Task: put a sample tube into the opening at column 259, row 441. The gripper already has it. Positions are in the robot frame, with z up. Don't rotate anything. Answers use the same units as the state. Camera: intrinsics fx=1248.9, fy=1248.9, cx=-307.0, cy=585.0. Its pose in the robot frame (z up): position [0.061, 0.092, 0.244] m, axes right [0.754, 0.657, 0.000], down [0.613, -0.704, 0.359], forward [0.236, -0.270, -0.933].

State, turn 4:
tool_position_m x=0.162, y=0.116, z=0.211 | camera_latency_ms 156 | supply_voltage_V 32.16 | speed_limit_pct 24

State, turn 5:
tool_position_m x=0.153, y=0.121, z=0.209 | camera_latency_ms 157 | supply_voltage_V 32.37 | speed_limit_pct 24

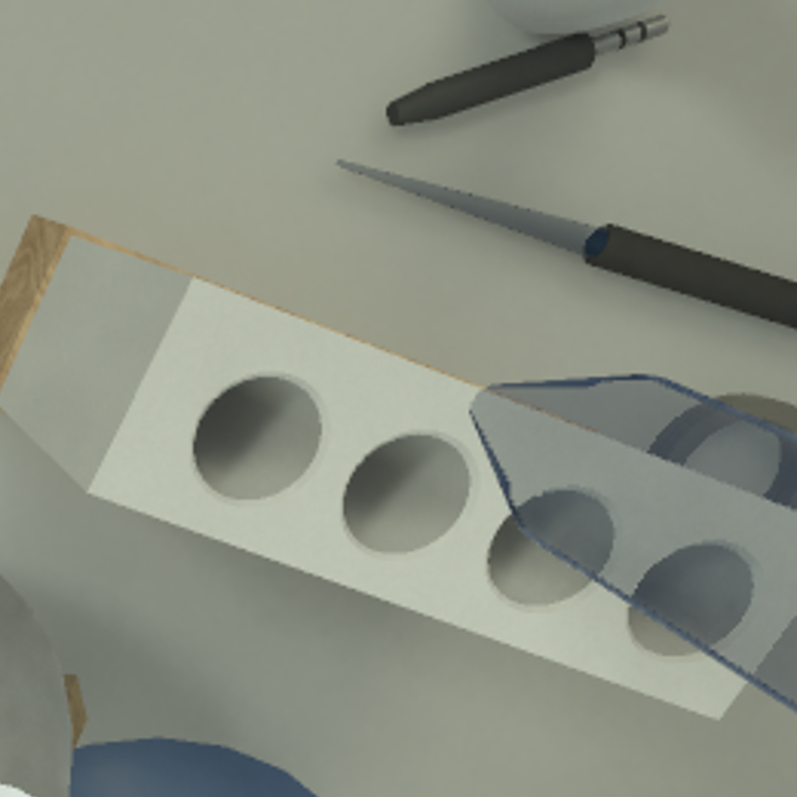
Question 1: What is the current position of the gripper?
x=0.153, y=0.121, z=0.209
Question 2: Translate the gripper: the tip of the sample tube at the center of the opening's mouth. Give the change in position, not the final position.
x=0.009, y=-0.012, z=-0.044
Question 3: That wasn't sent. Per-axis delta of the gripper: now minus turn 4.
x=-0.009, y=0.005, z=-0.002
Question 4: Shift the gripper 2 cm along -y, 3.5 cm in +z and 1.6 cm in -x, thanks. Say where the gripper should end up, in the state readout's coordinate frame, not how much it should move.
x=0.137, y=0.101, z=0.244
